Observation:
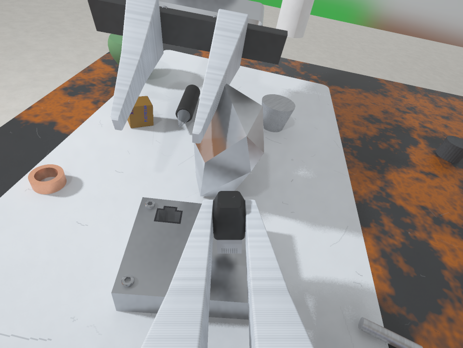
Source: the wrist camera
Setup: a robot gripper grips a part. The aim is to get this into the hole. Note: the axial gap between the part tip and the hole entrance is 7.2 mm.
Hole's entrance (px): (168, 215)

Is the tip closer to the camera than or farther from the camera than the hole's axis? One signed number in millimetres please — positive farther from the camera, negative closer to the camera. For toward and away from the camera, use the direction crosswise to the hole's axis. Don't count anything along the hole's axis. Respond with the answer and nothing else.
-21

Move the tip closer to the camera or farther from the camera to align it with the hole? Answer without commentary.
Farther
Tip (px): (229, 248)
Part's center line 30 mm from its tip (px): (229, 204)
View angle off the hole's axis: 39°

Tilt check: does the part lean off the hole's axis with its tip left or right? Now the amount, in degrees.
Right, 9°

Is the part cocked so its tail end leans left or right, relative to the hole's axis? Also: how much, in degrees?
Left, 9°

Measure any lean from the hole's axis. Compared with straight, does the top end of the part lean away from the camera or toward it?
away
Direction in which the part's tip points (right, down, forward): [0.00, 0.77, 0.64]
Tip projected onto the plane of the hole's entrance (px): (227, 256)
